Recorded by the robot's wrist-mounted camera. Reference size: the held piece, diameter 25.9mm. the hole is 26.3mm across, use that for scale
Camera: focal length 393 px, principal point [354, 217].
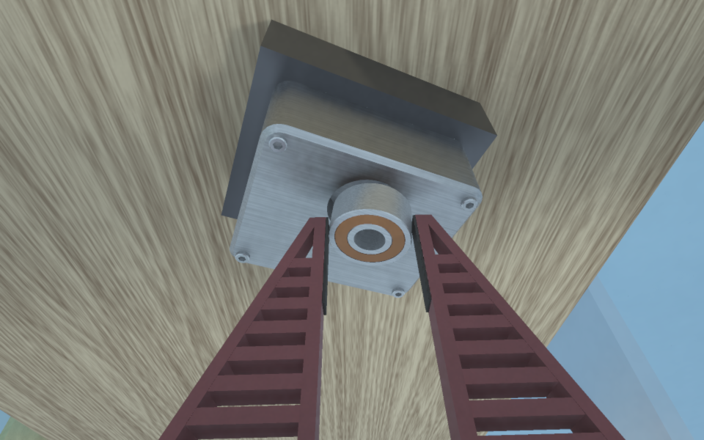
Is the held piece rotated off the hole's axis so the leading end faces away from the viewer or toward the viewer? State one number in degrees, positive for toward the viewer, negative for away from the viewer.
1
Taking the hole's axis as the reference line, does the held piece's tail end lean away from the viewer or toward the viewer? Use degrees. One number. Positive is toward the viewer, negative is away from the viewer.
-1
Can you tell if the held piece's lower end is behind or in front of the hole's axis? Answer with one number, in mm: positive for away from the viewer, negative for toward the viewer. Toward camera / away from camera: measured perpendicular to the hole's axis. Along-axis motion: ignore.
-3
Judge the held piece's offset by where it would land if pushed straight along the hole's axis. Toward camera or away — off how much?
3 mm toward the camera.
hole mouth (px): [365, 210]
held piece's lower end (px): [372, 213]
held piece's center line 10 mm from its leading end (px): [369, 235]
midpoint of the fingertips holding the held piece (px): [370, 222]
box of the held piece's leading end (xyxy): [333, 183, 411, 239]
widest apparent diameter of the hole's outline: 76 px
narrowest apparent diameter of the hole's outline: 56 px
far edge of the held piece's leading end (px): [373, 239]
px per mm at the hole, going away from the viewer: 2.1
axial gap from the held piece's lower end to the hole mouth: 5 mm
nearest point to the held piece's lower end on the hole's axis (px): [365, 219]
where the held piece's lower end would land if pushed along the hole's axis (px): [371, 203]
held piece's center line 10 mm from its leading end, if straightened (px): [373, 235]
